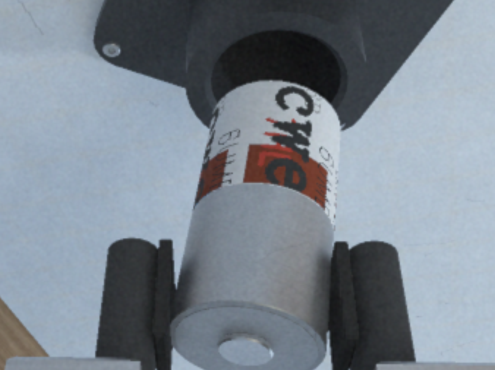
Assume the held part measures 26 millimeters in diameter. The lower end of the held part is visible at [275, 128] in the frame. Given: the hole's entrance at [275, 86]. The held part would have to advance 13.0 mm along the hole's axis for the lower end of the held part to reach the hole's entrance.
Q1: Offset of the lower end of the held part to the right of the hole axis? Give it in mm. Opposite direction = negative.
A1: -0.5
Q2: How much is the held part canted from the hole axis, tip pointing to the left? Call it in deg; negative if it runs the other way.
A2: -8
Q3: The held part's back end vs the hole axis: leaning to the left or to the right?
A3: left
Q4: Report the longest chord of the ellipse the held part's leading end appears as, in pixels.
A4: 129 px
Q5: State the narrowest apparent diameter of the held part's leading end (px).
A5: 91 px
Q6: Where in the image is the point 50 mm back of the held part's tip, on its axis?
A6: [245, 346]
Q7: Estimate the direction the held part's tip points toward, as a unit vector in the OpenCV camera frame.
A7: [0.15, -0.77, 0.62]
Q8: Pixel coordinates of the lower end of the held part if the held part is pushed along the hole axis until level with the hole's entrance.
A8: [273, 84]
